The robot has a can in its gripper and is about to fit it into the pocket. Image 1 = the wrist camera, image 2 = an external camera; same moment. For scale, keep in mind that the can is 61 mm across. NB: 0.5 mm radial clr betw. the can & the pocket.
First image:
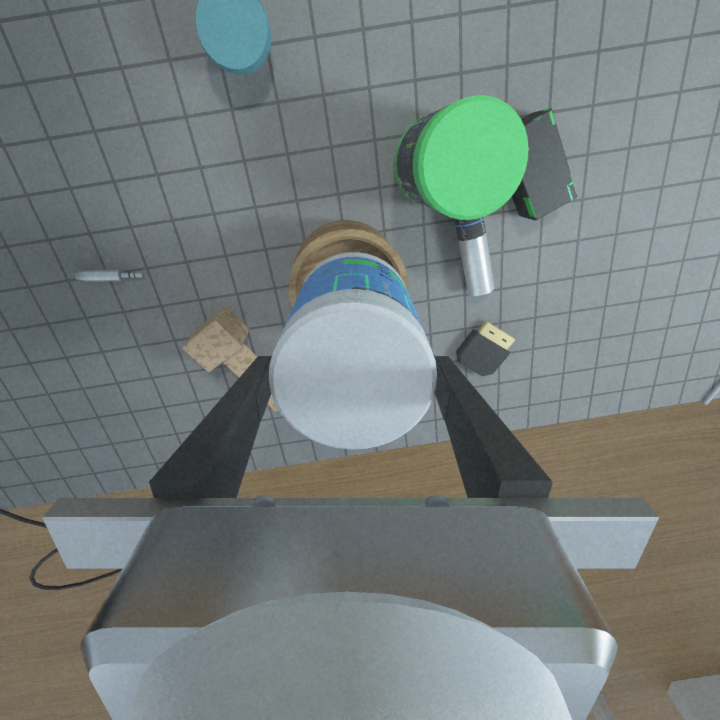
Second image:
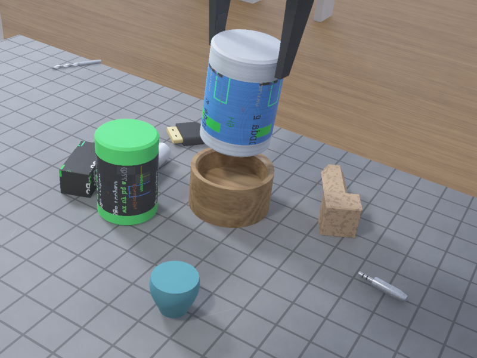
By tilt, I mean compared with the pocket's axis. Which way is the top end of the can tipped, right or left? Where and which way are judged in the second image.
It's tipped right.

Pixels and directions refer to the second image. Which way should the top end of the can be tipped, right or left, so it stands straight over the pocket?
It should be tipped left.

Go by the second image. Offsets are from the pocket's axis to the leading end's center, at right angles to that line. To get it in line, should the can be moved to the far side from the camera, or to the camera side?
To the camera side, 1.3 mm.

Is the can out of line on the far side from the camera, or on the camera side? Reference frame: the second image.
On the far side from the camera, 1.3 mm.

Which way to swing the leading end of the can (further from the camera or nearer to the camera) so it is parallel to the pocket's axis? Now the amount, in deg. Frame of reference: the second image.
nearer, 2°
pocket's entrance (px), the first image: [349, 291]
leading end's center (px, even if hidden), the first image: [353, 307]
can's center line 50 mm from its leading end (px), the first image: [353, 343]
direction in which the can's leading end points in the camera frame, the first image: [0.00, -0.44, 0.90]
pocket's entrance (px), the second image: [232, 166]
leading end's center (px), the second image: [235, 138]
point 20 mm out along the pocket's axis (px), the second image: [234, 146]
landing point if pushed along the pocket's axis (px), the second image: [232, 165]
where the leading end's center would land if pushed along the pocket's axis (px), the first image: [351, 292]
